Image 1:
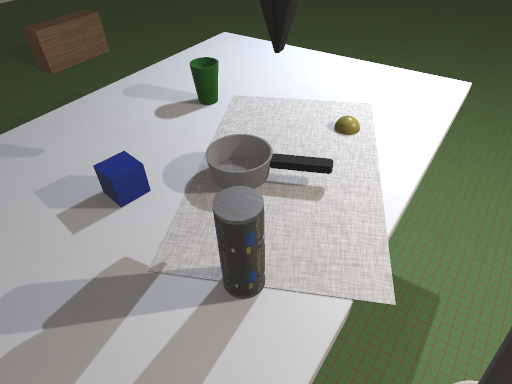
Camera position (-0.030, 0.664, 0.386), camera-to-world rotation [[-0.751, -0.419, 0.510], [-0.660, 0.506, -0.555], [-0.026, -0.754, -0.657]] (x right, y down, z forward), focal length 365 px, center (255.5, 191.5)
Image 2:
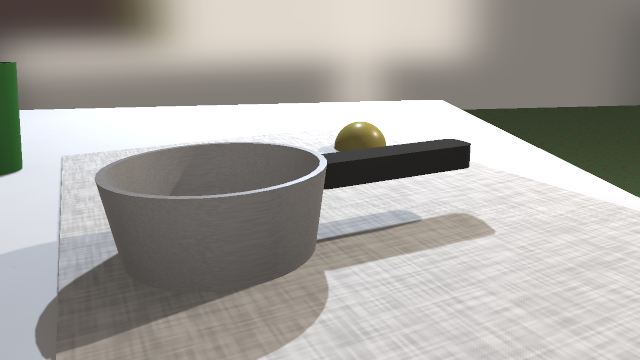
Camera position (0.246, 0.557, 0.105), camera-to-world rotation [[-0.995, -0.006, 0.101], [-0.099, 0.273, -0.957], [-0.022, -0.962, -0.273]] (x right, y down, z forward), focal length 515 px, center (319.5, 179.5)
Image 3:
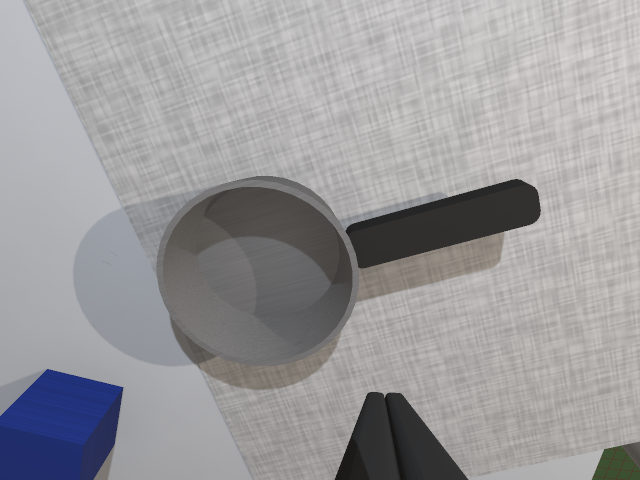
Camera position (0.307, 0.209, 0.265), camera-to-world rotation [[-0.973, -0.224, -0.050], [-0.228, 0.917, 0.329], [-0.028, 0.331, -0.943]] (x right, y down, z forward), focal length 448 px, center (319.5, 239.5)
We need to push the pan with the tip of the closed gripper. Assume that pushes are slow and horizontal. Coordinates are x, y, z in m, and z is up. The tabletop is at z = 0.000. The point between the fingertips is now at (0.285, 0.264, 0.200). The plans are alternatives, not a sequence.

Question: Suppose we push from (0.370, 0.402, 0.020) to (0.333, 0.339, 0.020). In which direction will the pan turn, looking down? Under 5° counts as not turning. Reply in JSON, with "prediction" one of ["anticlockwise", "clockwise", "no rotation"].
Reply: {"prediction": "no rotation"}

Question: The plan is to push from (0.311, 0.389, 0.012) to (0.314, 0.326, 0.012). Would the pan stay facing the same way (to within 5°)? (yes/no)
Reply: yes

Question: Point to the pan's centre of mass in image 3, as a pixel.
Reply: (278, 257)
